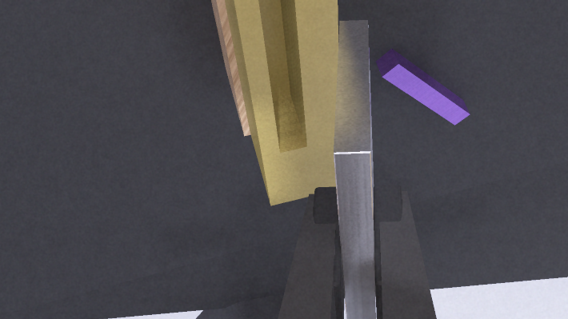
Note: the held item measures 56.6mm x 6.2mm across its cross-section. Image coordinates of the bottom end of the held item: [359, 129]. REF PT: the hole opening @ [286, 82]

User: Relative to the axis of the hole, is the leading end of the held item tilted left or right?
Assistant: right
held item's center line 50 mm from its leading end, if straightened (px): [427, 313]
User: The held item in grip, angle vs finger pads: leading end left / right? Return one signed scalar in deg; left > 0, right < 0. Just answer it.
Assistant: 0
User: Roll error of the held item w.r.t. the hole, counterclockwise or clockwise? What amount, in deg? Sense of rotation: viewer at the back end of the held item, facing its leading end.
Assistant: 0°
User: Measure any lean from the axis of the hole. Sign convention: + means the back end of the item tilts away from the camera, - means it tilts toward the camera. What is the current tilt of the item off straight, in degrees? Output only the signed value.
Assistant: -23
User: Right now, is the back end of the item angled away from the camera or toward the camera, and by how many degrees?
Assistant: Toward the camera, 23 degrees
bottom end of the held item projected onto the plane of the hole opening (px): [335, 67]
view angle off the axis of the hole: 49°
